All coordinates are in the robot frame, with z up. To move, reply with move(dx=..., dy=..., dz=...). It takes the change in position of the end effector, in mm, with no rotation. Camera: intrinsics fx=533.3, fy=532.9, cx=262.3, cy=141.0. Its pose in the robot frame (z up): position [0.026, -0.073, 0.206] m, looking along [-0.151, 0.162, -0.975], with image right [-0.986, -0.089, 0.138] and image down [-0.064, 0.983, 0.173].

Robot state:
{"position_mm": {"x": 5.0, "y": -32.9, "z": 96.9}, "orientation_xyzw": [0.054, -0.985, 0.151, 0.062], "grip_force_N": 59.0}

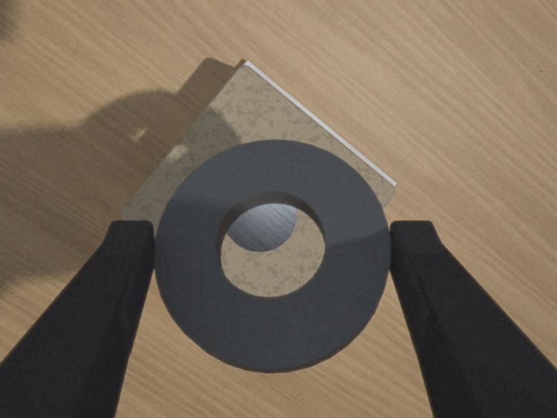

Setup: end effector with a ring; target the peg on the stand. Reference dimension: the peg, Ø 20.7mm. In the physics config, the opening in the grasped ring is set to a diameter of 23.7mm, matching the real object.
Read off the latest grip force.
59.0 N
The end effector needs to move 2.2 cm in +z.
move(dx=0.0, dy=0.0, dz=22.0)
